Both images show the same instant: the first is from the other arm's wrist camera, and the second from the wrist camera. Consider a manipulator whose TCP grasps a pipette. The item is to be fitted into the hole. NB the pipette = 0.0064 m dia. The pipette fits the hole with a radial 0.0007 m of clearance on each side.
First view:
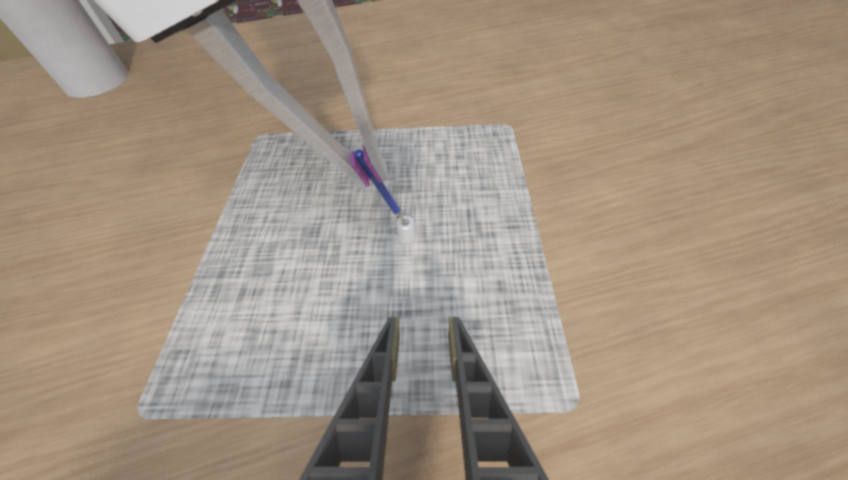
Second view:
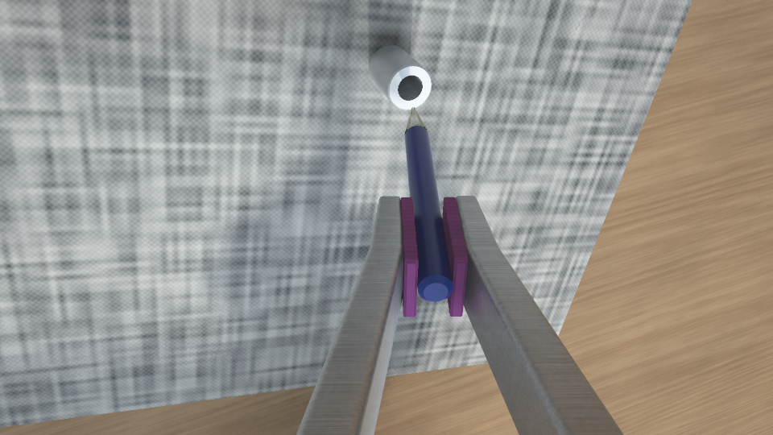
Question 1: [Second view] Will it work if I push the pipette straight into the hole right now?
No. Swing the pipette's rear end 18° right, pivoting on its tip. Shift the pipette 5 mm up in the image. Then push it straight in.
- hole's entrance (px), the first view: (405, 222)
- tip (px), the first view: (405, 223)
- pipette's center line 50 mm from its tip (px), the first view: (378, 183)
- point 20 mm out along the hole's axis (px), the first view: (403, 204)
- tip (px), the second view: (413, 109)
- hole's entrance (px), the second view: (410, 88)
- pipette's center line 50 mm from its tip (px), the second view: (424, 201)
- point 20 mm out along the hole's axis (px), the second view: (436, 114)
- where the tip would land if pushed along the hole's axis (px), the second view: (409, 104)
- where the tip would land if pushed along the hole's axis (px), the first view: (405, 226)

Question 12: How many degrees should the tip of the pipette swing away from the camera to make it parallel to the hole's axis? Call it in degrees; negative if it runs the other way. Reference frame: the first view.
-2

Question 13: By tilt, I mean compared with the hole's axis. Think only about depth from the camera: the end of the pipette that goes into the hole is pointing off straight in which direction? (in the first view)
Away from the camera
